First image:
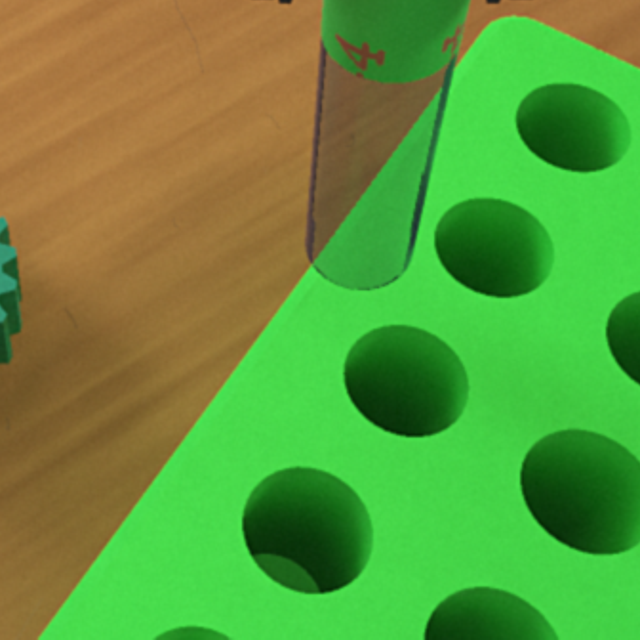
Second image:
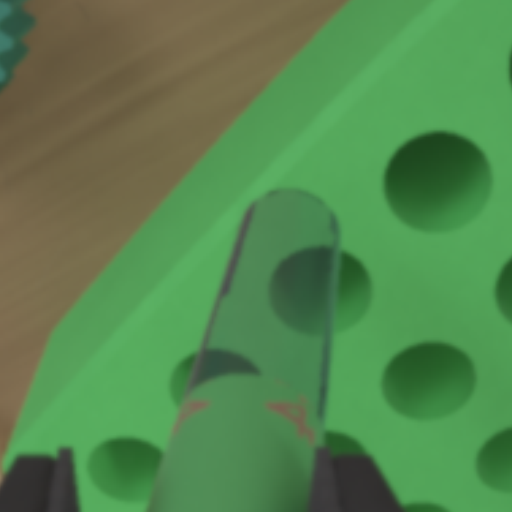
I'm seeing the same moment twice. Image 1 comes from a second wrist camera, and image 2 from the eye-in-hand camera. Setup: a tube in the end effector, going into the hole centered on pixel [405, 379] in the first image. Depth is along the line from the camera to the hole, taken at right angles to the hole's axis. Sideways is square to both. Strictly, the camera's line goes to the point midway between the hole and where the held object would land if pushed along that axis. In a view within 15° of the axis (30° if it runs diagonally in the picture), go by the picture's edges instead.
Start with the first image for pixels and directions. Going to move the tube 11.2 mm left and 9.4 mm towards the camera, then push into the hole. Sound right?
No. That move goes the wrong way. Tilt the tube's tail end 5 deg right, pivoting on its tip. Shift the tube 11.2 mm right and 9.4 mm towards the camera. Then guide it straight in.
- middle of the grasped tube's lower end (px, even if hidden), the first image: (358, 248)
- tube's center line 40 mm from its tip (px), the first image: (389, 40)
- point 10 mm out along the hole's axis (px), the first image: (423, 345)
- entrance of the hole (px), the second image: (320, 292)
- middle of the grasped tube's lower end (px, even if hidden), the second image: (290, 233)
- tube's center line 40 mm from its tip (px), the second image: (251, 425)
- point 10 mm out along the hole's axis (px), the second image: (323, 330)
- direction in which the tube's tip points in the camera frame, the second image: [0.18, -0.63, 0.76]
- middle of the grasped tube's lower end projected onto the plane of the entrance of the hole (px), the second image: (290, 202)
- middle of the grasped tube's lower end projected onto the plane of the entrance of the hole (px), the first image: (345, 282)
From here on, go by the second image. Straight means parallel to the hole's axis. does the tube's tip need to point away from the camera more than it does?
no
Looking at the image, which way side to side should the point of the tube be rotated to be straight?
Left
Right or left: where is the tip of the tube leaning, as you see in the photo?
right
